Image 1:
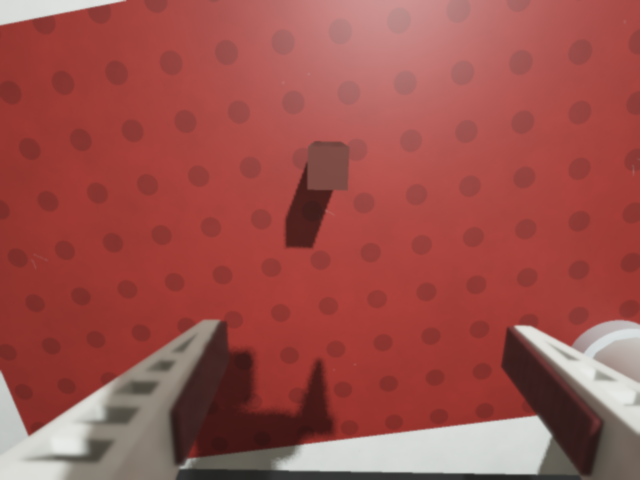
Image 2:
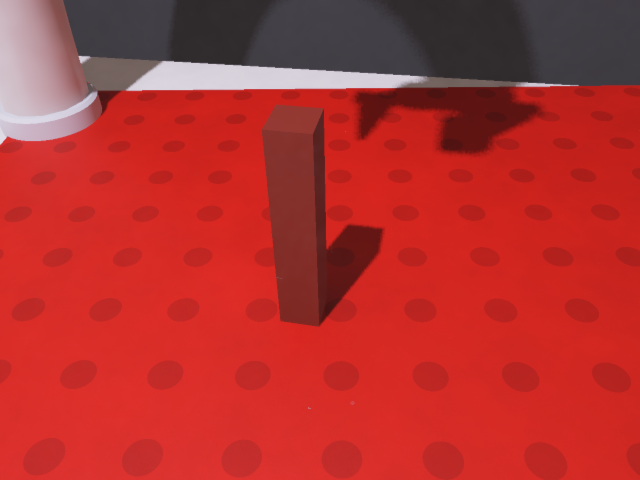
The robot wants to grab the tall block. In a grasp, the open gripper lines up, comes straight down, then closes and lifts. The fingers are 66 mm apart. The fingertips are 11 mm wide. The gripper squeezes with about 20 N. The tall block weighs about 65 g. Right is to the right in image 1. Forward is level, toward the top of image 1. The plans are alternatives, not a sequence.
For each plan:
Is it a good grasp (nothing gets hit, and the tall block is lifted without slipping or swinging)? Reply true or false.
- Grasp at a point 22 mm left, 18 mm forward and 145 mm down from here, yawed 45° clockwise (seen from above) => false
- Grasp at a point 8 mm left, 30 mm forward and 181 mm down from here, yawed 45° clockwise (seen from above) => true
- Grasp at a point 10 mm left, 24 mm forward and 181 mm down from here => true
